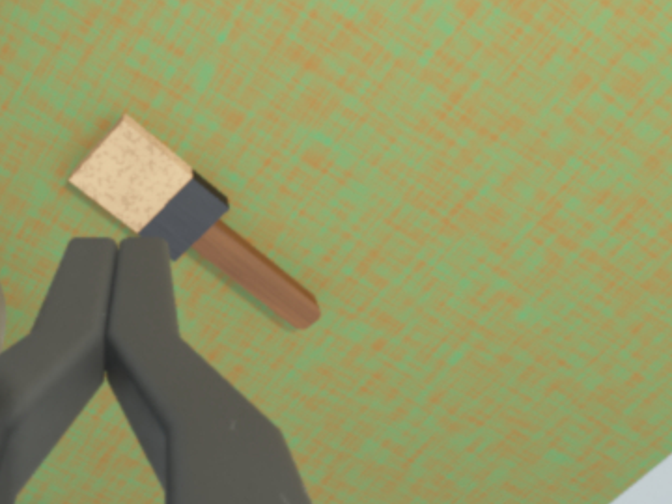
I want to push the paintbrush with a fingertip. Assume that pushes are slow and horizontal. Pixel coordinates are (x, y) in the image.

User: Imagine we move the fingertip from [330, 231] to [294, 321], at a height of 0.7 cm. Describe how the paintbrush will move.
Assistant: It slides, and turns clockwise by about 15° (seen from above).
